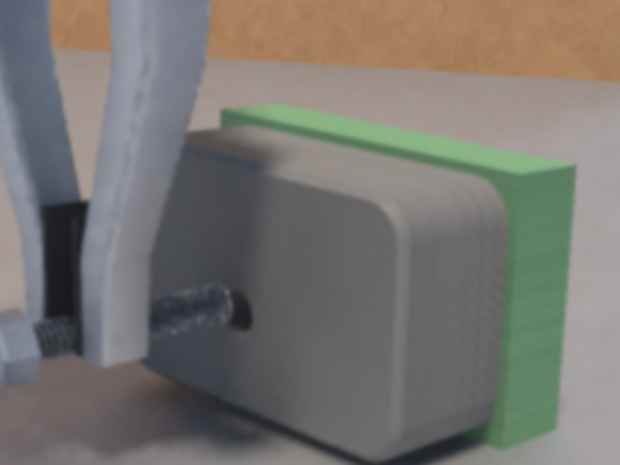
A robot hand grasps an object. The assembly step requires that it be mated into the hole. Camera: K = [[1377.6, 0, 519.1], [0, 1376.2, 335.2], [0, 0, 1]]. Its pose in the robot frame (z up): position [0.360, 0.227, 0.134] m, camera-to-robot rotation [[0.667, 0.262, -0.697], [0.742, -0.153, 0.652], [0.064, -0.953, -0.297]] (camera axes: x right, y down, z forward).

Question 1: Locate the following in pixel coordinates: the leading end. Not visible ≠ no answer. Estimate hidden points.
(224, 302)

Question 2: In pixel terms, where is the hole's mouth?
(236, 313)

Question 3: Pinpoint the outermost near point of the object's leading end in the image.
(231, 300)

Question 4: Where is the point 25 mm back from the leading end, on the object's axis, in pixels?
(129, 322)

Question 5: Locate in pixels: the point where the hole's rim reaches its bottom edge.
(241, 333)

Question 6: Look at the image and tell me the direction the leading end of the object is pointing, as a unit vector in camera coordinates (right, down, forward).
[0.81, -0.21, 0.55]

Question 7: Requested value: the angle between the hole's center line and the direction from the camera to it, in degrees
52

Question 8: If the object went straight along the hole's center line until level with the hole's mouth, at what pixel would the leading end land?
(234, 300)

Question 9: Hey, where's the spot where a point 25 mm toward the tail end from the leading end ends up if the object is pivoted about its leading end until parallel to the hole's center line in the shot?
(141, 320)

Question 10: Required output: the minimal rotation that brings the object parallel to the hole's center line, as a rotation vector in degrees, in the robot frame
[-5, -1, 15]

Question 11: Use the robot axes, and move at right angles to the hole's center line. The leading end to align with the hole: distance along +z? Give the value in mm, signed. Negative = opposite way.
-3.2

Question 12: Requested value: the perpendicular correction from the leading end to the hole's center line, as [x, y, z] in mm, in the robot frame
[1.0, 0.2, -3.2]

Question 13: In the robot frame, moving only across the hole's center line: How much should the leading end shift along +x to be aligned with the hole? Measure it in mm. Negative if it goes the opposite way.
1.0

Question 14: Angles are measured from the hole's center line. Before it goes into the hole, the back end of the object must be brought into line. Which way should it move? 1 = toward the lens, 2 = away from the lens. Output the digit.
1

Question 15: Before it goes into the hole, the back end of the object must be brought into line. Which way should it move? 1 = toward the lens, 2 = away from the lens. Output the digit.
1

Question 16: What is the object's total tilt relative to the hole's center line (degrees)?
16
